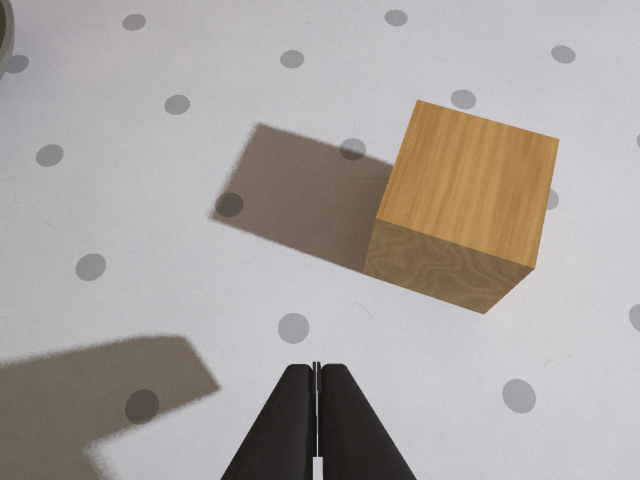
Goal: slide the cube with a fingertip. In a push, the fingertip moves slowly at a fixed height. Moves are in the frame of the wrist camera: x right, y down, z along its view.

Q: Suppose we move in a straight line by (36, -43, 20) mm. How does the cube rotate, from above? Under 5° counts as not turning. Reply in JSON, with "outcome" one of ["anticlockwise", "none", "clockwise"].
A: {"outcome": "none"}

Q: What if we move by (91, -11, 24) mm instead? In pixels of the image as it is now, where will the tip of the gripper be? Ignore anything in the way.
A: (618, 332)

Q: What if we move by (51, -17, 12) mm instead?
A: (500, 317)
